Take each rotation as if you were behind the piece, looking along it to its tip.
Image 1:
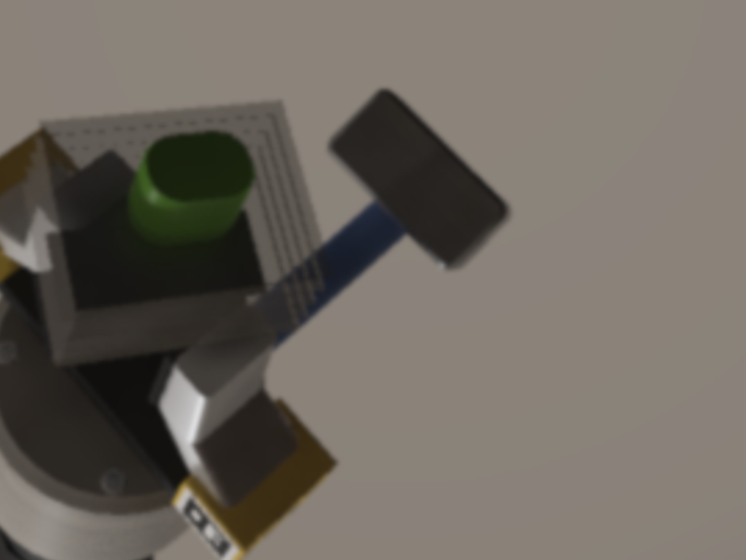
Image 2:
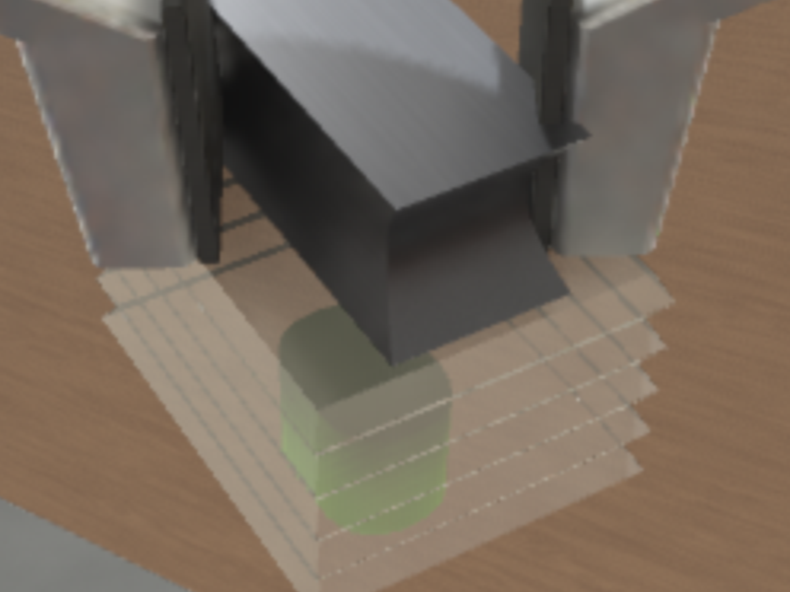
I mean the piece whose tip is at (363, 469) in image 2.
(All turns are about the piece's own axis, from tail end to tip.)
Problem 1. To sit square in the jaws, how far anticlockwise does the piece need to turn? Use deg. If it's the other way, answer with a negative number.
-29
